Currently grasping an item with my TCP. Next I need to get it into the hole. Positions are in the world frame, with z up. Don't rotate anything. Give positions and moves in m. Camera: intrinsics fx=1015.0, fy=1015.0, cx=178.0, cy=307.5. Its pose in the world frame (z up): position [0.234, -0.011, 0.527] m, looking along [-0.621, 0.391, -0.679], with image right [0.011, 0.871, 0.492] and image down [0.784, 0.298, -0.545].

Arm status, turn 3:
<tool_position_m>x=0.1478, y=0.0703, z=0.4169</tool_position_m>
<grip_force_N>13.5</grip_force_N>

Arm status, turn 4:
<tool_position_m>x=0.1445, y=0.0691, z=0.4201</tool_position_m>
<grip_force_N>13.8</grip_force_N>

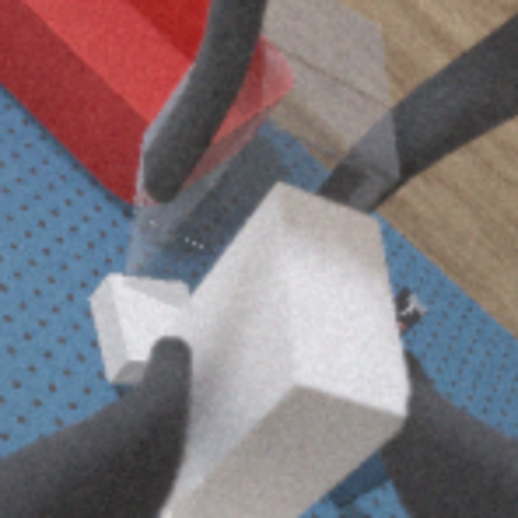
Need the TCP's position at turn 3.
x=0.1478, y=0.0703, z=0.4169
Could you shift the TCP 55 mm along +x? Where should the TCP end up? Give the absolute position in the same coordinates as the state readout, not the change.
x=0.1995, y=0.0691, z=0.4201
